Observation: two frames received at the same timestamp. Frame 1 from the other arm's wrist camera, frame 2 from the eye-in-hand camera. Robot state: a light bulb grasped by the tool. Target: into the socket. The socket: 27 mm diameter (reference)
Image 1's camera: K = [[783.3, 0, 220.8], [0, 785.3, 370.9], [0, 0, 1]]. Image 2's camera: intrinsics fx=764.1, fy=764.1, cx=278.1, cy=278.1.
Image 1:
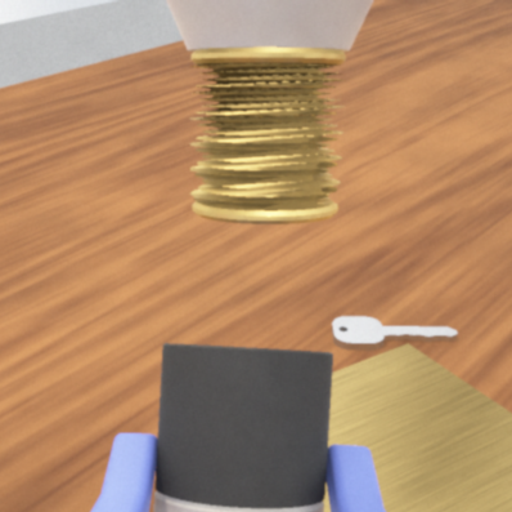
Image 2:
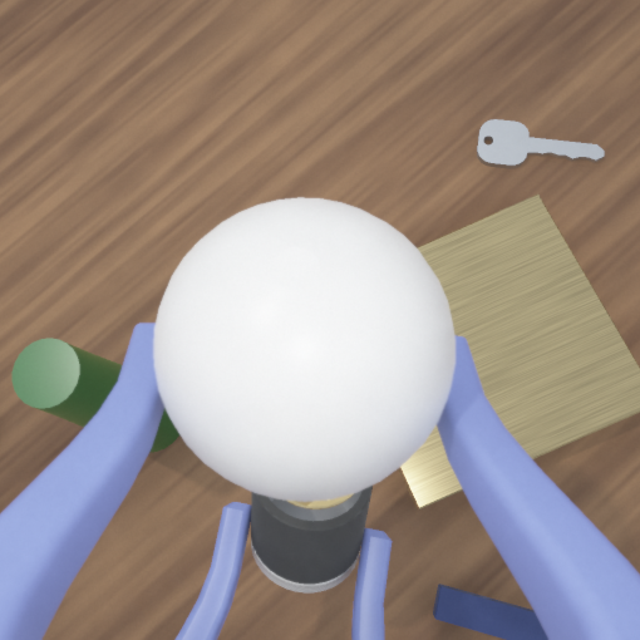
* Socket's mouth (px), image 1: x=247, y=348
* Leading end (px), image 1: x=264, y=213
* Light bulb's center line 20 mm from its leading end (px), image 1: x=267, y=90
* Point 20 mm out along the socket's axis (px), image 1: x=253, y=241
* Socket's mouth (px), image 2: x=312, y=475
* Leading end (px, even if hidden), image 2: x=315, y=456
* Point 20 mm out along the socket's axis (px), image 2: x=317, y=427
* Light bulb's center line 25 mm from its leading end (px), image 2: x=311, y=416
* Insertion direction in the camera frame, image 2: [-0.03, 0.76, 0.65]
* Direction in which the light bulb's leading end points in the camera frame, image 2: [0.08, 0.53, 0.85]
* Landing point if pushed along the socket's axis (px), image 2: x=309, y=512
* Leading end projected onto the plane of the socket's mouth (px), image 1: x=256, y=348

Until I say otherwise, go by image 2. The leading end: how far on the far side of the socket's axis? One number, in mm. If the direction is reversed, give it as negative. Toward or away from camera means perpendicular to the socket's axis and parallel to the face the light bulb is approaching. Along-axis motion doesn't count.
-11.1

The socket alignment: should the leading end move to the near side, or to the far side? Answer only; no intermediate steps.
Far side

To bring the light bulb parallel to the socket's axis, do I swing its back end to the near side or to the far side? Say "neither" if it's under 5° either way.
Far side

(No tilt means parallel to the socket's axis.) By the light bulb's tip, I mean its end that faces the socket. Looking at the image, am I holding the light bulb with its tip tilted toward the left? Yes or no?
No

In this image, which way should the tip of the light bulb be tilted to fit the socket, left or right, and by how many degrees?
Left, 4 degrees

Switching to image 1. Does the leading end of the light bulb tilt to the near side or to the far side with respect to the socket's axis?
Far side

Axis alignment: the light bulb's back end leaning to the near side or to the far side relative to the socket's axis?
Near side
